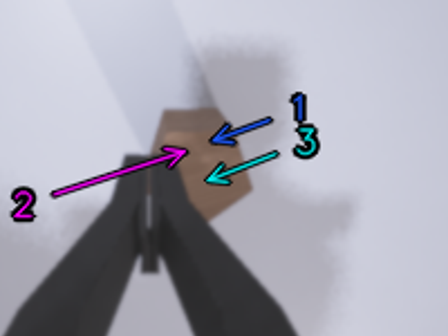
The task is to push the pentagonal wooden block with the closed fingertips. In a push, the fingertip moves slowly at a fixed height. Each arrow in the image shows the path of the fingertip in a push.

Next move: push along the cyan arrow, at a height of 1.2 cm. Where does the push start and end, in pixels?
From [276, 153] to [208, 180]

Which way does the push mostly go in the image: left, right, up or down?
left

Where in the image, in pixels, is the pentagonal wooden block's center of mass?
[195, 159]

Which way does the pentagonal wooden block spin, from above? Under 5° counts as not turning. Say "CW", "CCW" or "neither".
CW
